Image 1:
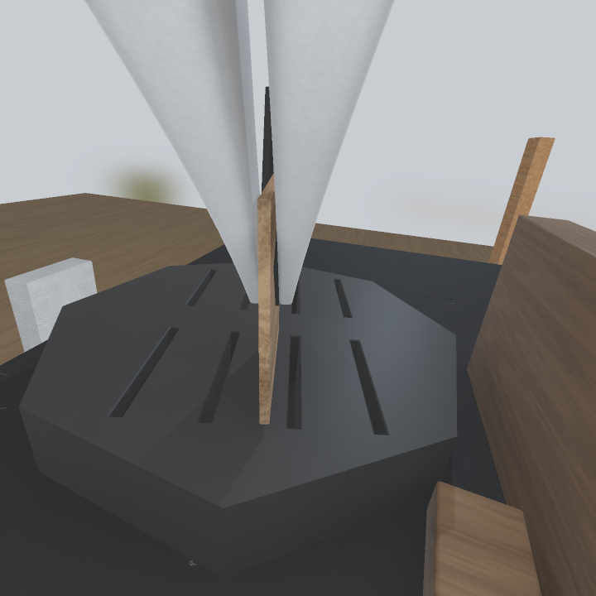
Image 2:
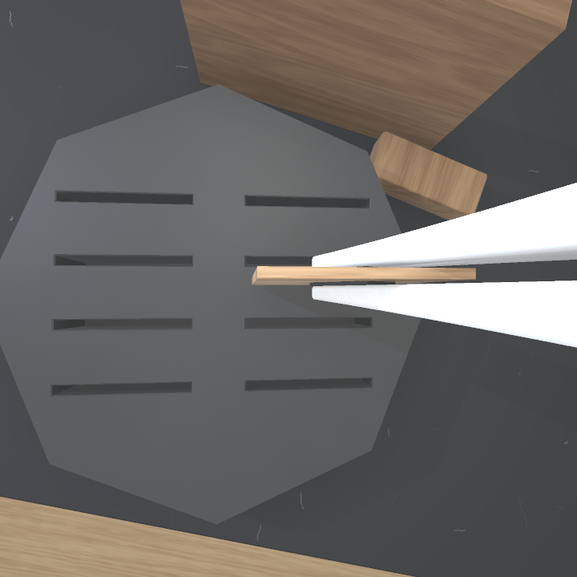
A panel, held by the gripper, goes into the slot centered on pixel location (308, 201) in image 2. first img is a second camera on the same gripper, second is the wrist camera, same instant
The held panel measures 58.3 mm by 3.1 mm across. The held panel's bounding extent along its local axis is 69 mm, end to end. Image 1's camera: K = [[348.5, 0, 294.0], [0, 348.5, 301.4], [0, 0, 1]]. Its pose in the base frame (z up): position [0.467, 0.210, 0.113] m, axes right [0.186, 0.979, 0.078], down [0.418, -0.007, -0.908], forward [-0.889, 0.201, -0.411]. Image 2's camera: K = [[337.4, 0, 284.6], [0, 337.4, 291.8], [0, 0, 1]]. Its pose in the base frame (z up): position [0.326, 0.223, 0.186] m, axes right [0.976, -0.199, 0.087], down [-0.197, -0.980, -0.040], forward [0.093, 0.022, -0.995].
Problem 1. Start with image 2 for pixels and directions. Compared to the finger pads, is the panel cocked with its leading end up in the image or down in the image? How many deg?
0°
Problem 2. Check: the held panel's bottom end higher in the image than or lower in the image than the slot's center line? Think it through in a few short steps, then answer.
Leading end at (315, 281), slot at (308, 201)
Gap along the axis ≈ 3.0 mm
Pushed straight in, it lands at (314, 282)
Its miss has a component of 80.1 px down in the image
Scale that way ≈ 2.11 px/mm
Offset = 80.1 / 2.11 = 38.0 mm
=> lower
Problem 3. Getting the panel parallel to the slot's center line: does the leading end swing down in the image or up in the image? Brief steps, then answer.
Leading end at (315, 281)
50 mm back along its center line: (348, 276)
If it were straight, that would be at (343, 270)
The difference has a component of 6.3 px down in the image
At about 3.18 px/mm, that's 6.3 / 3.18 = 2.0 mm
Its top leans asin(2.0 / 50) = 2° that way, so its leading end points up in the image
=> down
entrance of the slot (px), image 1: (365, 377)
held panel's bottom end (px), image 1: (270, 368)
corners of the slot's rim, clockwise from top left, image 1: (349, 339), (358, 340), (387, 434), (374, 433)
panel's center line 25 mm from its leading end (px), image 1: (271, 311)
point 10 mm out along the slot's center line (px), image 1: (369, 356)
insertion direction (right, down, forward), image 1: [-0.08, 0.91, 0.41]
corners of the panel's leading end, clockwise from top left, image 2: (251, 277), (376, 278), (376, 285), (251, 284)
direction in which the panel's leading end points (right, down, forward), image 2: [-0.12, 0.00, 0.99]
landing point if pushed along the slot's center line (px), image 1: (270, 374)
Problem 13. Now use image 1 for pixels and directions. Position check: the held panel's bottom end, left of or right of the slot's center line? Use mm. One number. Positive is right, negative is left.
-37.4
